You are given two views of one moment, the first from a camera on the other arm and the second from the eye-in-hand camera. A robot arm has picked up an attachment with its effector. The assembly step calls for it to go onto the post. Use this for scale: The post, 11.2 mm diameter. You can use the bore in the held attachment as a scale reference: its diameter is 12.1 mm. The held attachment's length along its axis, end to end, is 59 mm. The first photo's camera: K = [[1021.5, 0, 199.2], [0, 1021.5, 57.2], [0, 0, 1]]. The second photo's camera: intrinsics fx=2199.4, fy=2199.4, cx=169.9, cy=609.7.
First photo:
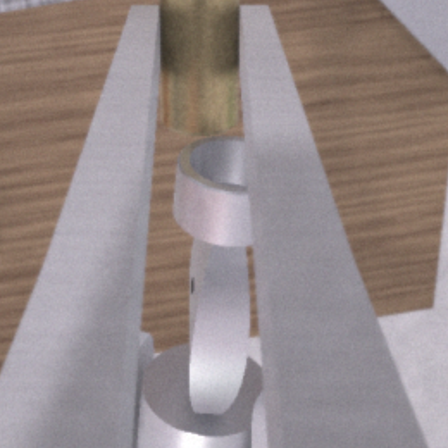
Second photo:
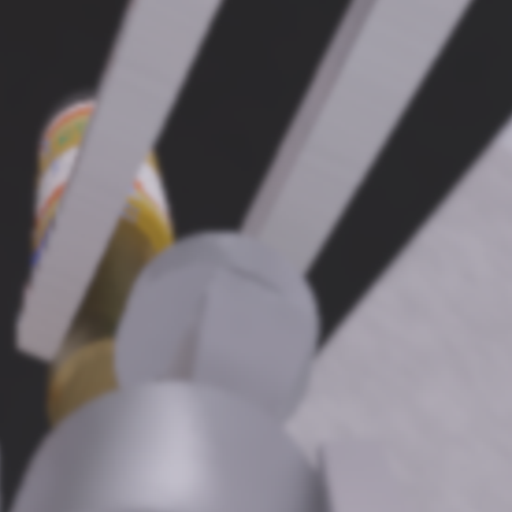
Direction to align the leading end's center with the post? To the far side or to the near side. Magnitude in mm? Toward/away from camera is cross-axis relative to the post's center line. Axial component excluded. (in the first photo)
10 mm to the far side
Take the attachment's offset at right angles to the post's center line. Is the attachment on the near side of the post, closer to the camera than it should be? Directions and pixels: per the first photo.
Yes
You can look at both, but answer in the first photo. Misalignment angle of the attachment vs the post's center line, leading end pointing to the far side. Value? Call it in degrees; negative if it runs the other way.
-9
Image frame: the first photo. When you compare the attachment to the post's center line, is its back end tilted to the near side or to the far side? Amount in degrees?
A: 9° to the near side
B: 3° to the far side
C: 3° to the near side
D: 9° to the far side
D
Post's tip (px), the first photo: x=199, y=124
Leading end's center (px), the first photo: x=233, y=162
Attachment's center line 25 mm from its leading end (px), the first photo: x=216, y=309
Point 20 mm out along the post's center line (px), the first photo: x=199, y=249
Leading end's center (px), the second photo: x=221, y=324
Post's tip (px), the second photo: x=117, y=408
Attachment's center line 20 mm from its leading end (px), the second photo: x=200, y=415
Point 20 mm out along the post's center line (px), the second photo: x=123, y=480
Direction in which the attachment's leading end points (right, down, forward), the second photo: [0.10, -0.44, 0.89]
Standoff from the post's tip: 2 mm
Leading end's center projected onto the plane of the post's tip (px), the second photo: x=220, y=319
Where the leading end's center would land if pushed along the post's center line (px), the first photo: x=233, y=150
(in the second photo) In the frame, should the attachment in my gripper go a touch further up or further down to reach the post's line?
down
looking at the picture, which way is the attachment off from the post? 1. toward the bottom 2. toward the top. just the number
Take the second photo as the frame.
2
